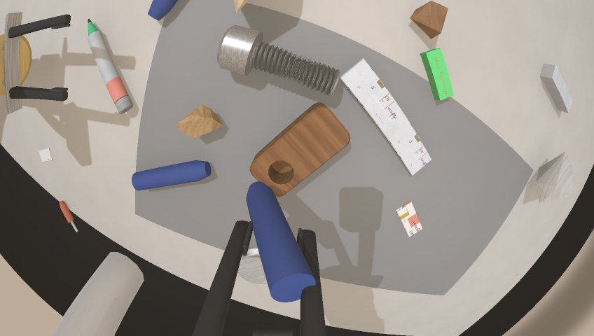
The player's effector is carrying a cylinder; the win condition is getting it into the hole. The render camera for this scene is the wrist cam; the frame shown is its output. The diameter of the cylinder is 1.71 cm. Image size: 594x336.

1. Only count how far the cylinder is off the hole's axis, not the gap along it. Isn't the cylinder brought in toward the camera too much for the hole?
No
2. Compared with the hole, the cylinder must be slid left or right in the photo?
Right
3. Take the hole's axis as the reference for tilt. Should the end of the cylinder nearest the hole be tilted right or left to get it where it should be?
right
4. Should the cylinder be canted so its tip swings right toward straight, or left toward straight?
Right
